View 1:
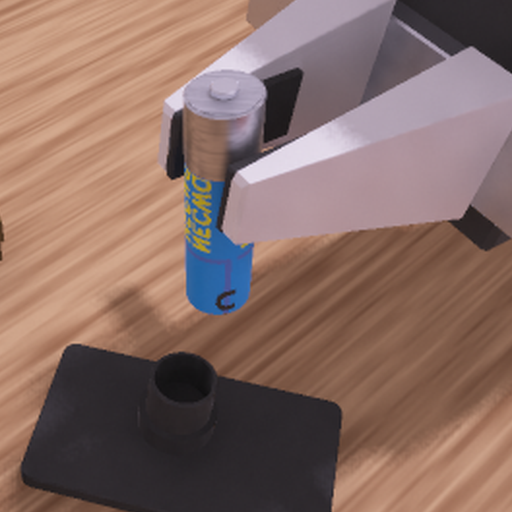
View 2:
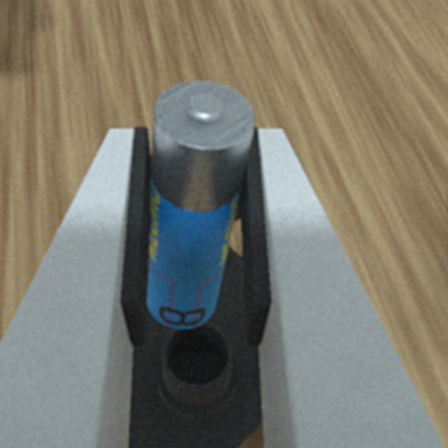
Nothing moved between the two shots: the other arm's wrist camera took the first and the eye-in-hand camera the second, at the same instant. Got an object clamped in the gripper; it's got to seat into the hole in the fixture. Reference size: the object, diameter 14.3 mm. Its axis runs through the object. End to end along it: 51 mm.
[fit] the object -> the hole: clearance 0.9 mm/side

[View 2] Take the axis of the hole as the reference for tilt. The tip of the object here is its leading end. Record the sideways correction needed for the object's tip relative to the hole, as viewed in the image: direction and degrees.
Right, 5°

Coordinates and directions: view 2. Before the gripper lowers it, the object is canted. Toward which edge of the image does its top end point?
Right

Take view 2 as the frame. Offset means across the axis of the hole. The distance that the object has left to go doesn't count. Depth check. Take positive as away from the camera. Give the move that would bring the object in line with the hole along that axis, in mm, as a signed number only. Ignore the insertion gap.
+2

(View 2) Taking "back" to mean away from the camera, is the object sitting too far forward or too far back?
too far forward

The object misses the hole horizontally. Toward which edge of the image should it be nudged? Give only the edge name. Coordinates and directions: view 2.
right

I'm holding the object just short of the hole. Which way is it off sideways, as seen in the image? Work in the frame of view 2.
Left.

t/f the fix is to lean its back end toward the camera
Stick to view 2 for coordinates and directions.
true

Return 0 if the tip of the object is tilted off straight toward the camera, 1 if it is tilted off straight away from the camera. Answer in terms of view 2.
0
